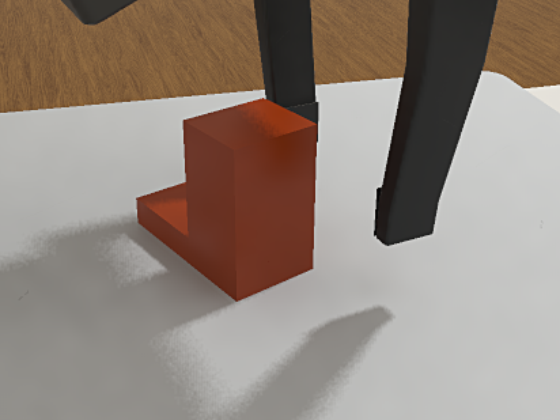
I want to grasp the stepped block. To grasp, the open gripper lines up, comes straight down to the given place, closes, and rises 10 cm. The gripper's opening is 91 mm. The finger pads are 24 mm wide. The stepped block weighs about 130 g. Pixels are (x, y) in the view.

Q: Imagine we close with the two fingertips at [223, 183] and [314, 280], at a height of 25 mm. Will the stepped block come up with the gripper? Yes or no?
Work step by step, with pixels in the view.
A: Way in: clear.
The fingers overlap it by 46 mm from their tips.
Width at the pads: 39 mm
Once gripped, the pads press on it head-on.
Weight: about 130 g
Center of mass: [239, 201], 9 mm horizontally from the middle of where it's gripped
The pads can hold that.
Answer: Yes
